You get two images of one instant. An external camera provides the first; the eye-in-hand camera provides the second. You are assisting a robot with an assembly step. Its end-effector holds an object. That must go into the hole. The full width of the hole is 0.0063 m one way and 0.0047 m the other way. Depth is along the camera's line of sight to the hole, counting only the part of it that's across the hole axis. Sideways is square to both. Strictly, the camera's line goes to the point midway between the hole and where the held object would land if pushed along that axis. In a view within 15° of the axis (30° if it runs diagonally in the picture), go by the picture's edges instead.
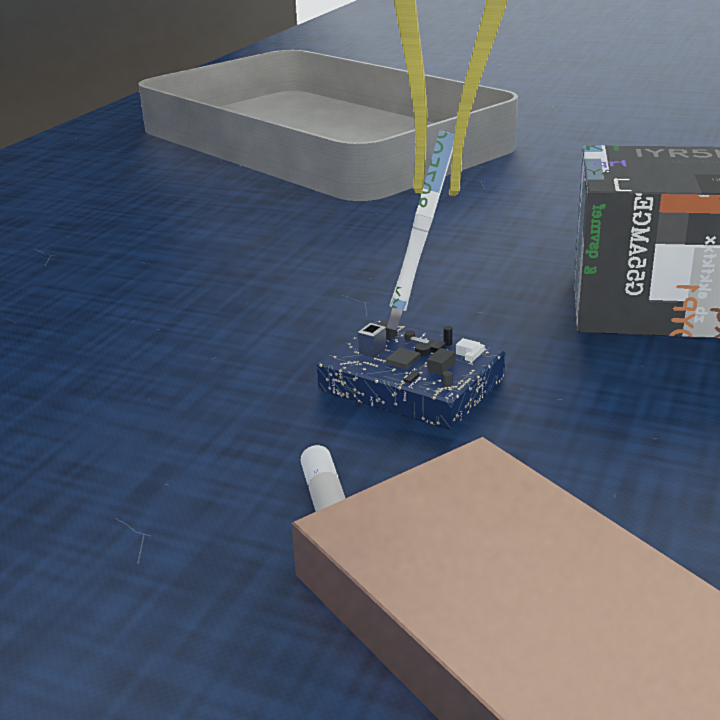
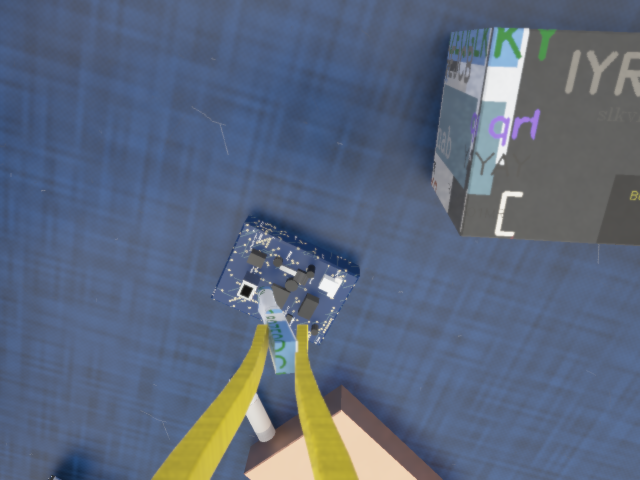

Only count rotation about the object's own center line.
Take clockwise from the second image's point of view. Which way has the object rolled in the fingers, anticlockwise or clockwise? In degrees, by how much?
anticlockwise, 1°
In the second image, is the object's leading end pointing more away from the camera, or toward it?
away
